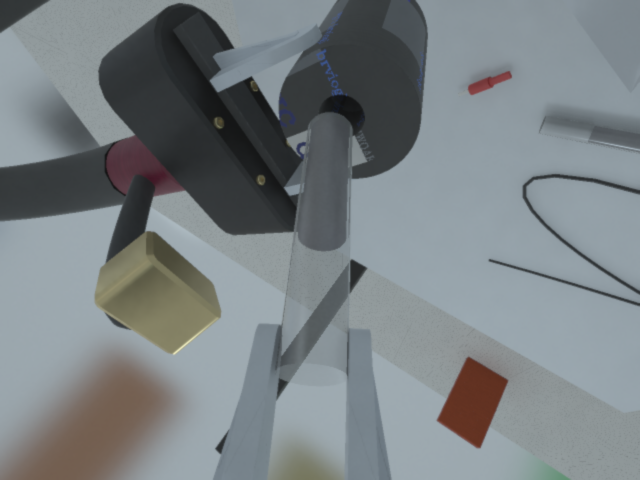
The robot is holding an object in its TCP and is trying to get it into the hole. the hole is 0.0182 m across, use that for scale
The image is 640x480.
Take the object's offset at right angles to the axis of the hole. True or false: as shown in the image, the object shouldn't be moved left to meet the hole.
True

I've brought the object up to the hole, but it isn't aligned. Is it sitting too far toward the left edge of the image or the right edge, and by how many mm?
The left edge, 2.2 mm

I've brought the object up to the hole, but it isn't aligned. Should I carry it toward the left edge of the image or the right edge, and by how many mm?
The right edge, 2.2 mm

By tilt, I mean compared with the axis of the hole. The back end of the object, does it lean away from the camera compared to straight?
Yes

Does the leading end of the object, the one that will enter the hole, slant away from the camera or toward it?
toward

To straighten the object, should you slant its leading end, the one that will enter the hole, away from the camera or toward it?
away

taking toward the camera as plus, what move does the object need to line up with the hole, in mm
-1.4 mm

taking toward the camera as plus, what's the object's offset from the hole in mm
+1.4 mm

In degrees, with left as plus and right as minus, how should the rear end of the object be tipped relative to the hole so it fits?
+10°

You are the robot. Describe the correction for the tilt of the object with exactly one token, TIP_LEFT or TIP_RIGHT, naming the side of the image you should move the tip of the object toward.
TIP_RIGHT
